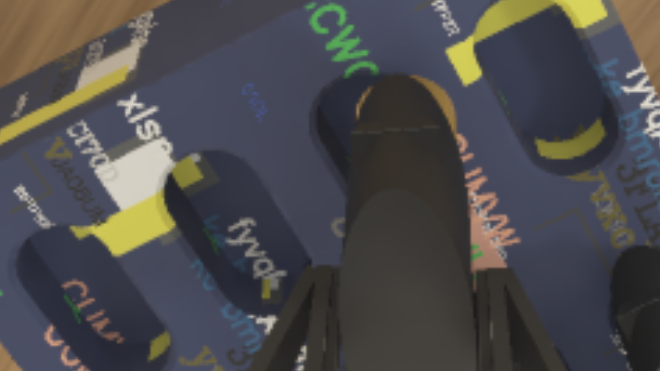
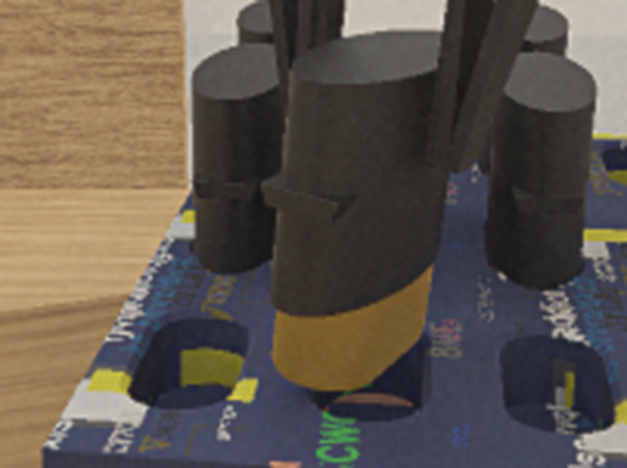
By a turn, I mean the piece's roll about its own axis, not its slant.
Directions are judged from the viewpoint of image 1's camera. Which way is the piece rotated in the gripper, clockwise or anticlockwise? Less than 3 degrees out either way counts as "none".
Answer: Anticlockwise
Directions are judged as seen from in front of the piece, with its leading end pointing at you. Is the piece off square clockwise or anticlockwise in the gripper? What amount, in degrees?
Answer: Clockwise, 6 degrees
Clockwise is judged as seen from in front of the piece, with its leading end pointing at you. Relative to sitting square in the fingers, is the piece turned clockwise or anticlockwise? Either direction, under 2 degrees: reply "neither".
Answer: Clockwise
